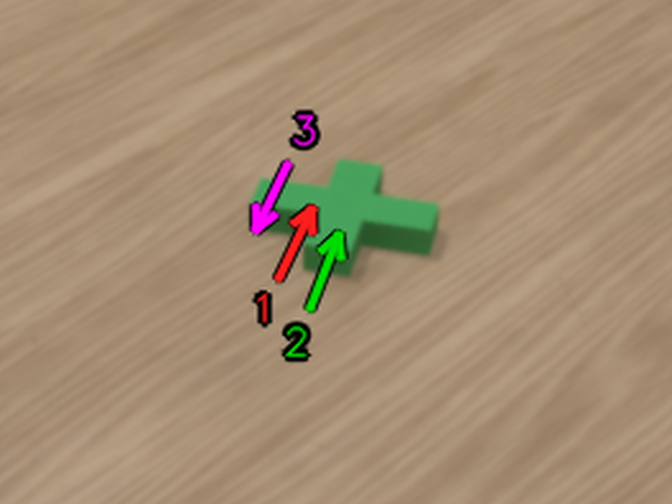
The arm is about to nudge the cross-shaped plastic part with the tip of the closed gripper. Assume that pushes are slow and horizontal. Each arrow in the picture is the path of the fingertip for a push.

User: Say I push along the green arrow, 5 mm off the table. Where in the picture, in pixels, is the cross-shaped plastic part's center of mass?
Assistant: (344, 216)

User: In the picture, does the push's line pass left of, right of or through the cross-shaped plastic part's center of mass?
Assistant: Through it

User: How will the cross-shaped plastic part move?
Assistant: It slides along with almost no turn.
